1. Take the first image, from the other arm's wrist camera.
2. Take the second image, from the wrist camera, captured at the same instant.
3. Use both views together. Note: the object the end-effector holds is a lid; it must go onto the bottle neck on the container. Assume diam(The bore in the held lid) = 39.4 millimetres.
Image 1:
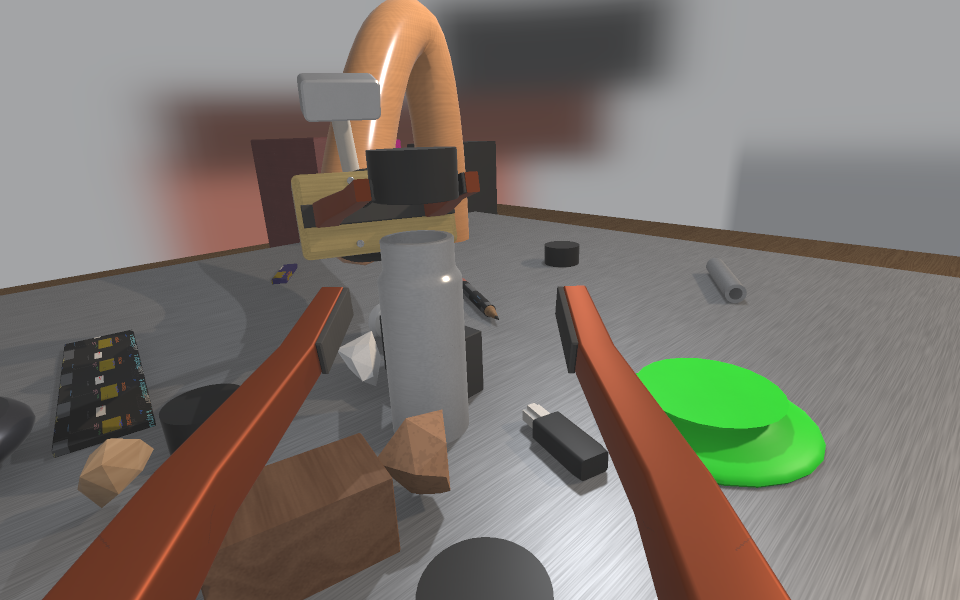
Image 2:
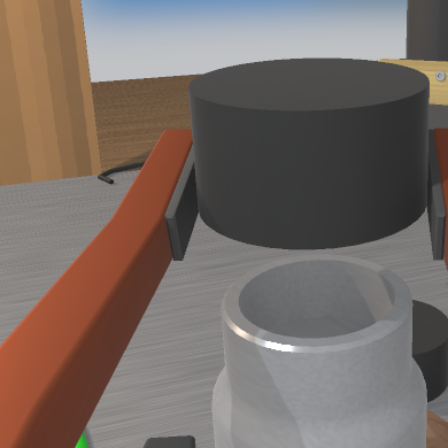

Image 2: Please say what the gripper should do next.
Shift the lid 1.6 mm toward the viewer. Then push it straight on.
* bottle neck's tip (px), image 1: (416, 236)
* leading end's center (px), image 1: (415, 198)
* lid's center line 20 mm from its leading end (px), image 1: (412, 157)
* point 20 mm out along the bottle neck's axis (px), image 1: (413, 197)
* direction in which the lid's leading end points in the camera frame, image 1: [0.03, 0.94, 0.33]
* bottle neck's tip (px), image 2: (317, 295)
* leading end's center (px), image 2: (313, 201)
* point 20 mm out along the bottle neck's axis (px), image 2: (314, 202)
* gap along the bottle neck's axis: 19.6 mm
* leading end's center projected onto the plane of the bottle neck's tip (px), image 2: (316, 291)
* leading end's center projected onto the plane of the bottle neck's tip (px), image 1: (418, 237)

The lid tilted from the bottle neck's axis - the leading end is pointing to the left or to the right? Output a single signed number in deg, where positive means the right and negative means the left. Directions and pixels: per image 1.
0
